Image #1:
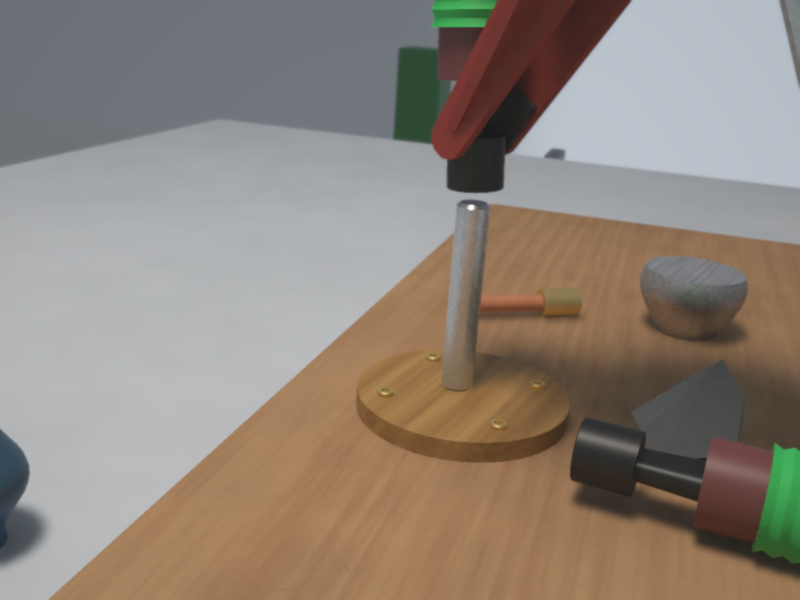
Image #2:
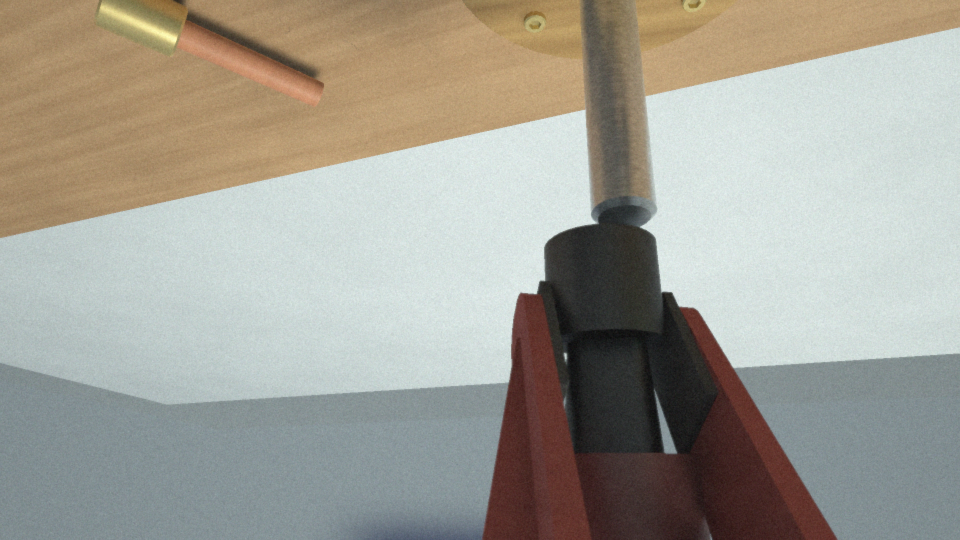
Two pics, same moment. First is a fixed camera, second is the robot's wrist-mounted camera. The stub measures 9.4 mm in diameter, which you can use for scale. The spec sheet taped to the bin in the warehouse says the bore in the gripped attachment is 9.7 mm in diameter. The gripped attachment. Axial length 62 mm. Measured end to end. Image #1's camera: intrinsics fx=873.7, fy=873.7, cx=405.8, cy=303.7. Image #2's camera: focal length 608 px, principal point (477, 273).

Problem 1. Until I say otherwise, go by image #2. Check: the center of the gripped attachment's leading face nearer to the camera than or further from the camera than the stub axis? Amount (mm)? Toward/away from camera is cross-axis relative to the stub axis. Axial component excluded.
1 mm further

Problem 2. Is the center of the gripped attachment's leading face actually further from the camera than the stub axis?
yes
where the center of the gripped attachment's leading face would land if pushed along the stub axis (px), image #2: (597, 225)
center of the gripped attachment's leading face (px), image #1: (475, 187)
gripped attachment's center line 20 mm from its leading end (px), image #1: (476, 114)
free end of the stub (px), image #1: (473, 202)
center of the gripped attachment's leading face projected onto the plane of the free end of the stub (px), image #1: (474, 199)
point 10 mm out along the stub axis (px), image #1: (477, 166)

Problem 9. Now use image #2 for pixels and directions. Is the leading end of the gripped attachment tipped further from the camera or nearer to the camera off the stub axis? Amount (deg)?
4° nearer

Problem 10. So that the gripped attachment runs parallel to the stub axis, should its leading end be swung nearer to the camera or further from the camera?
further
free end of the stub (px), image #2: (624, 218)

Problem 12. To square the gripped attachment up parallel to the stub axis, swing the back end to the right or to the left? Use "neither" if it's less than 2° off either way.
neither
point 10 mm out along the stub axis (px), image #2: (629, 282)
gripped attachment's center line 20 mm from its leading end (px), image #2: (608, 382)
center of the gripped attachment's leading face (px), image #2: (599, 244)

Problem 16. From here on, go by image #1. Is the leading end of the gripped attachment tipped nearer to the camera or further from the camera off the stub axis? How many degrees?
1° nearer
